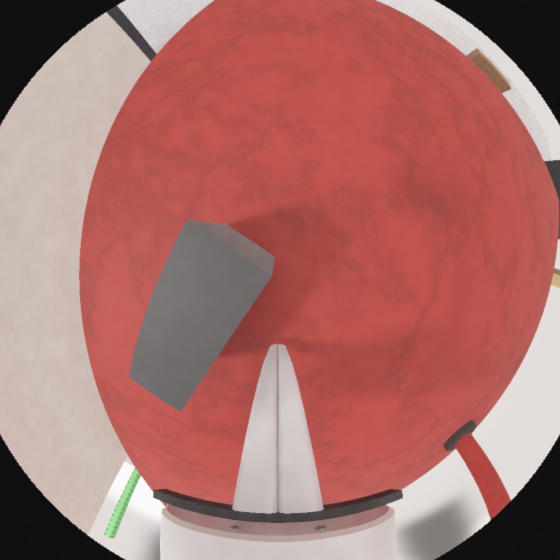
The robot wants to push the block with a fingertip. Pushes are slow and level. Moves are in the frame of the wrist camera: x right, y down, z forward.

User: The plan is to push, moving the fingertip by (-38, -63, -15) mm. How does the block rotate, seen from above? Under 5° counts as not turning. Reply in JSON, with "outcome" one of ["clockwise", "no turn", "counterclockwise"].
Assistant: {"outcome": "counterclockwise"}
